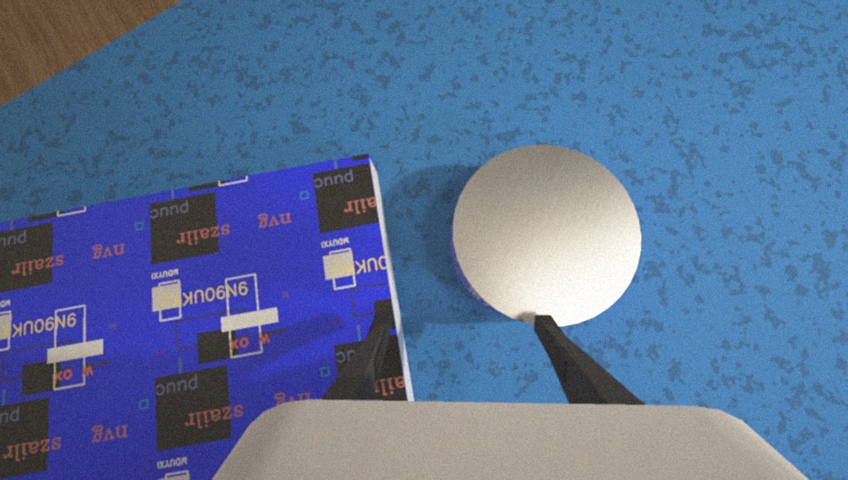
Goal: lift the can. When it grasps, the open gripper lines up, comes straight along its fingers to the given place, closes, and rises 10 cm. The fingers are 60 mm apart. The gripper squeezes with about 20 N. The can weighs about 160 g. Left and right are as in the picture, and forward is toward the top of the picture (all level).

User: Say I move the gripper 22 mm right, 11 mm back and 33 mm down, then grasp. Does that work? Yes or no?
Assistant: No
